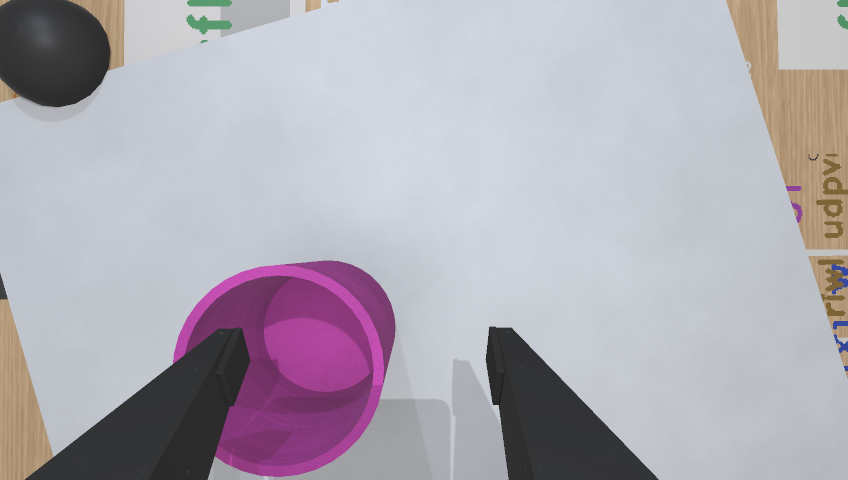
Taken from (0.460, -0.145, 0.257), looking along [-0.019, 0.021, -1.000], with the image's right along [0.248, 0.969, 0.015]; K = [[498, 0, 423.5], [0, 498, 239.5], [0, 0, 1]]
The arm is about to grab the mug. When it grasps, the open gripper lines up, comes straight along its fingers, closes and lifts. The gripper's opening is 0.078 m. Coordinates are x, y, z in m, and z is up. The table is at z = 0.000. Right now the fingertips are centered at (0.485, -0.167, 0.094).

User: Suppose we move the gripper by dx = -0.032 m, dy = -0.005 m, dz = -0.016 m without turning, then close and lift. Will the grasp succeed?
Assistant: No

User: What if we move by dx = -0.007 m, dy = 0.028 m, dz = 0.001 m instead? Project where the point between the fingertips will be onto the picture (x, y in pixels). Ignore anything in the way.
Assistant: (445, 301)

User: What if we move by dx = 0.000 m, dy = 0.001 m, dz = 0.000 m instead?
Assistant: (369, 342)

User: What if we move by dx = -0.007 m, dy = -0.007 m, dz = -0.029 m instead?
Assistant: (352, 316)

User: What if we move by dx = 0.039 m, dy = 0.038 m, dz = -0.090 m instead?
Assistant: (476, 366)
